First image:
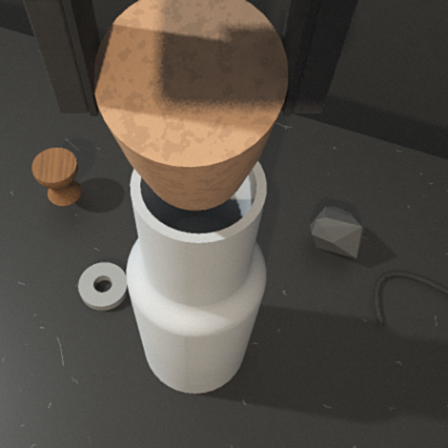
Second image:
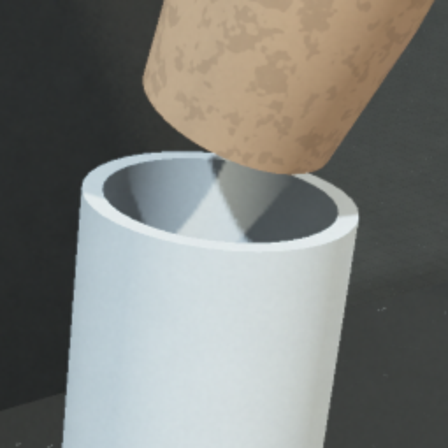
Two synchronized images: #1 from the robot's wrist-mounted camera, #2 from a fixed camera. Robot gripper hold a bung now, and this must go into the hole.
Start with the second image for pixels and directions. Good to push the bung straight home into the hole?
Not yet. Tilt the bung's rear end 17 deg left and 9 deg farther from the camera, pivoting on its leading end. Shift the bung 0.0010 m left and 0.0014 m farther from the camera. Then push it straight in.
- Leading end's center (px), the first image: (195, 158)
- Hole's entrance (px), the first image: (198, 183)
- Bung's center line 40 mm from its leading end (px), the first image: (190, 79)
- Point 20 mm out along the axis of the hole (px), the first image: (199, 134)
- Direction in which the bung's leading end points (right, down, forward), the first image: [0.03, 0.16, 0.99]
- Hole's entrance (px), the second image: (220, 198)
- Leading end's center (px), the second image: (238, 113)
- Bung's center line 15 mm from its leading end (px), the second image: (283, 16)
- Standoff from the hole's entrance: 0.0127 m
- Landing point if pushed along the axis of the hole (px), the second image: (227, 202)
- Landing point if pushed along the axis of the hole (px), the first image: (195, 188)

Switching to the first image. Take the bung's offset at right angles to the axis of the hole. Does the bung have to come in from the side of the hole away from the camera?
No

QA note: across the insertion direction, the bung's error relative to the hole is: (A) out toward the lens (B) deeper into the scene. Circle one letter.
A
